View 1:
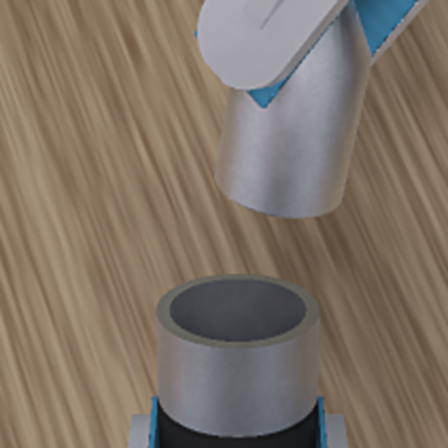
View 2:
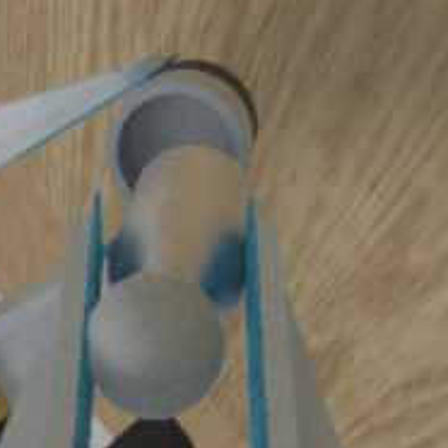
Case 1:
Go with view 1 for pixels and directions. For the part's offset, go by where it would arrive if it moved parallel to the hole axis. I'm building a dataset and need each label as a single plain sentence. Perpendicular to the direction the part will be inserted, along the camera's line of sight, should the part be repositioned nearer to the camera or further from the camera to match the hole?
It should be repositioned nearer to the camera.

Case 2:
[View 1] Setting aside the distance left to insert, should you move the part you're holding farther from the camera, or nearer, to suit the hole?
Nearer

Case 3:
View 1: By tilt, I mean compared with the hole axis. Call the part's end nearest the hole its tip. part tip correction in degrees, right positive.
8.9

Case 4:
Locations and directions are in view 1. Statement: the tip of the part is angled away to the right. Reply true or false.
false

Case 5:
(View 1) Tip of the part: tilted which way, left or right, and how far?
8.9° to the left

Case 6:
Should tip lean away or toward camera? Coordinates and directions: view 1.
toward

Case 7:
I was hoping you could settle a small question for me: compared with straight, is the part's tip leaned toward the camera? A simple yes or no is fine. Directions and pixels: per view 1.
No

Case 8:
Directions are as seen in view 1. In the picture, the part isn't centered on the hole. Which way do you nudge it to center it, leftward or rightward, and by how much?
Leftward, 5.1 mm
